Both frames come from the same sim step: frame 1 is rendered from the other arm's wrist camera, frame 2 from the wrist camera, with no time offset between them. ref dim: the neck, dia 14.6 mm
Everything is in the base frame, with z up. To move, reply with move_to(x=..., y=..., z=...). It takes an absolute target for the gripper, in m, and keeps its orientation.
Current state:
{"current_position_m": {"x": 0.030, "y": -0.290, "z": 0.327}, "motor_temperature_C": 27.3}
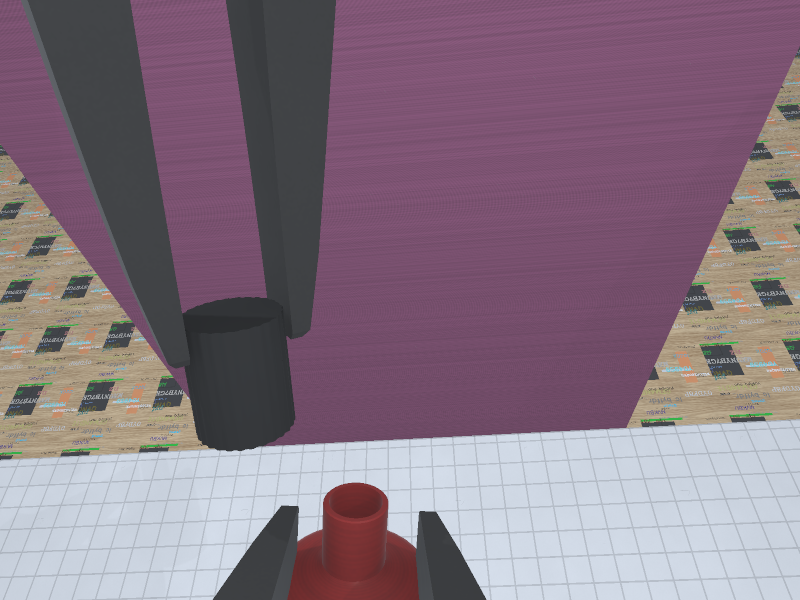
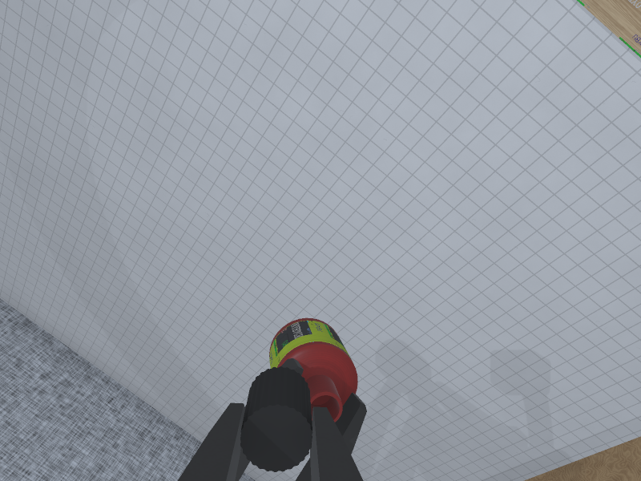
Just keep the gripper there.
move_to(x=0.030, y=-0.290, z=0.327)
